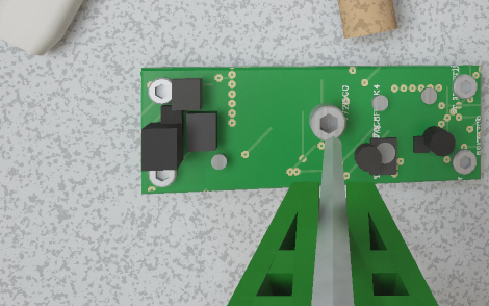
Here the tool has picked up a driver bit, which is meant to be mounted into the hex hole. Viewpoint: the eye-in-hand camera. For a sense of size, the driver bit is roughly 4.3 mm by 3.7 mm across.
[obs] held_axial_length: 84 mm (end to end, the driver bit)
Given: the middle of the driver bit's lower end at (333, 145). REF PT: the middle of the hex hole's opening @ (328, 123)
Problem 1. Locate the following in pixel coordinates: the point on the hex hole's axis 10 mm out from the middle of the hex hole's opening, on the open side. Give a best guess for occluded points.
(334, 131)

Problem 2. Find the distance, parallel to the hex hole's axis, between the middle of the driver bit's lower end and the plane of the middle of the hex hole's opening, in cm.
Unclear from nearly end-on: about 0.10 to 1.40 cm. A look from the side would help.

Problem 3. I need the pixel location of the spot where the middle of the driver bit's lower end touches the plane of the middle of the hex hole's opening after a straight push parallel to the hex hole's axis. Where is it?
(327, 136)

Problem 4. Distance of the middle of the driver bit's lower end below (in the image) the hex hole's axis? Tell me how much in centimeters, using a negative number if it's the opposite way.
0.32

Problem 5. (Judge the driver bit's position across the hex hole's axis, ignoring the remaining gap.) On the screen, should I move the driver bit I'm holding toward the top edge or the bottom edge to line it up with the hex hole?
top

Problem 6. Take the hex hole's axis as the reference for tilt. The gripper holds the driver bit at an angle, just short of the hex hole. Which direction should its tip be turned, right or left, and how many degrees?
Left, 8 degrees

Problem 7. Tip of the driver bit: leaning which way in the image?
Right
